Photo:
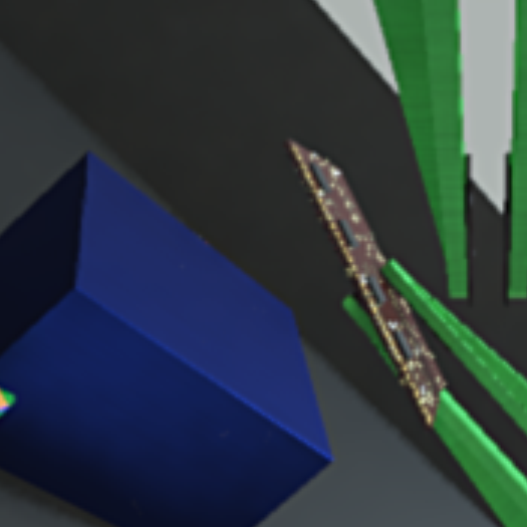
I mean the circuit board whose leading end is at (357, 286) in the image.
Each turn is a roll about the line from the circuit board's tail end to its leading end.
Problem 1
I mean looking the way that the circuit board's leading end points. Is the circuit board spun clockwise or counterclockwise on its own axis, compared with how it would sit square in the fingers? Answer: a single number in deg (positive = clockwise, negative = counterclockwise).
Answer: -15
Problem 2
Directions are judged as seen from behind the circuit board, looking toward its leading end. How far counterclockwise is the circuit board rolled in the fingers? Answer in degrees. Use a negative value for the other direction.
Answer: 15
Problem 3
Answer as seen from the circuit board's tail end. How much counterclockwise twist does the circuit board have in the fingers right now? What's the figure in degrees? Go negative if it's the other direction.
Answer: 15
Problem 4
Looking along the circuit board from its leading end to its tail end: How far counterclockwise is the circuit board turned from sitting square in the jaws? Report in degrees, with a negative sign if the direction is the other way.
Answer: -15
